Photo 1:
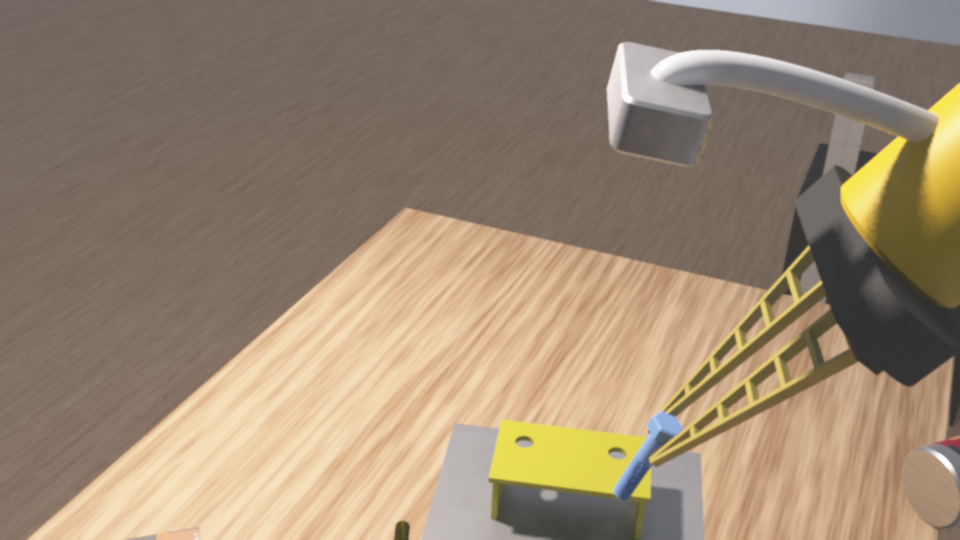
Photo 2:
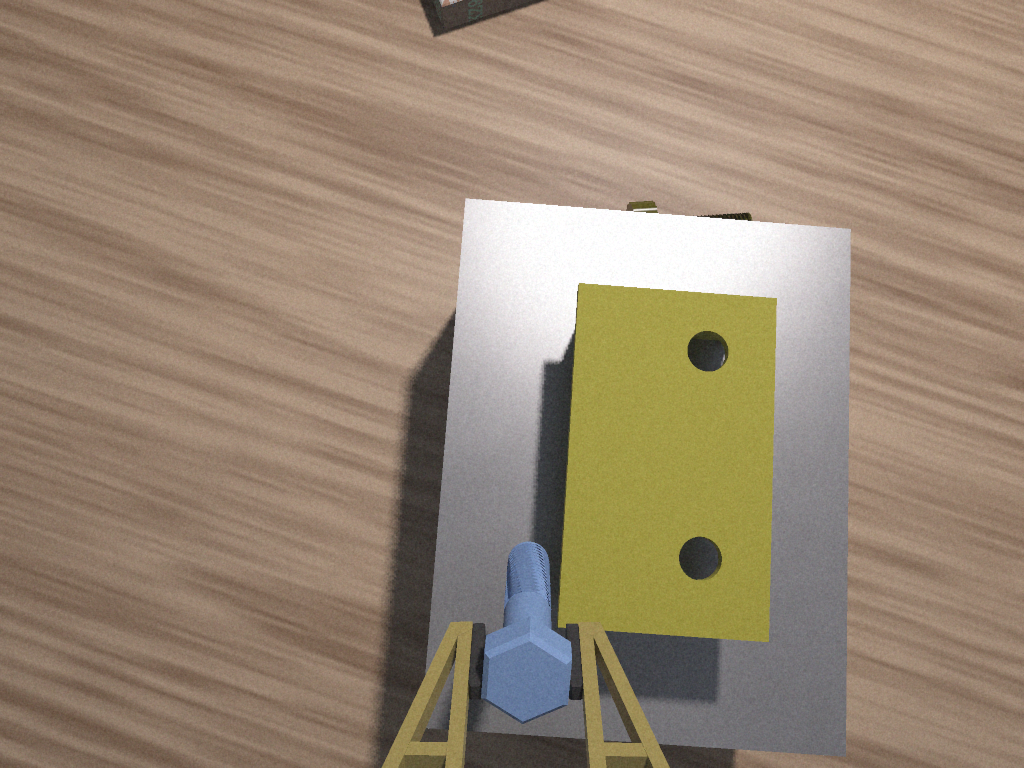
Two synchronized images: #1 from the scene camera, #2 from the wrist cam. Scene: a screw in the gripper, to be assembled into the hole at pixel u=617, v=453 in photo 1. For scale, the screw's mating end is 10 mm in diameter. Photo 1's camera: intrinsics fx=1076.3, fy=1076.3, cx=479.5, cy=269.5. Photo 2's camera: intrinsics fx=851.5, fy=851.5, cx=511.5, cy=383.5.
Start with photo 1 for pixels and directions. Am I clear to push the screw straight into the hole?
Not yet. Swing the screw's back end 21 deg left, pivoting on its leading end. Move the screw 4.8 mm left and 43.2 mm to the far side. Then slide it straight in.
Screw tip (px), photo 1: (621, 493)
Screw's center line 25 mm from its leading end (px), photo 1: (642, 461)
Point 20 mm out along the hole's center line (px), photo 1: (621, 425)
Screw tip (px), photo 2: (528, 560)
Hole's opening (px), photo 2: (700, 558)
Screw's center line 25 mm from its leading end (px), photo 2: (527, 607)
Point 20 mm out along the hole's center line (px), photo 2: (722, 562)
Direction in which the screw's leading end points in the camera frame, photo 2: [0.03, -0.20, 0.98]
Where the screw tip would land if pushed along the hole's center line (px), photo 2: (526, 558)
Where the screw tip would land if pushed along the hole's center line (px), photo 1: (619, 505)
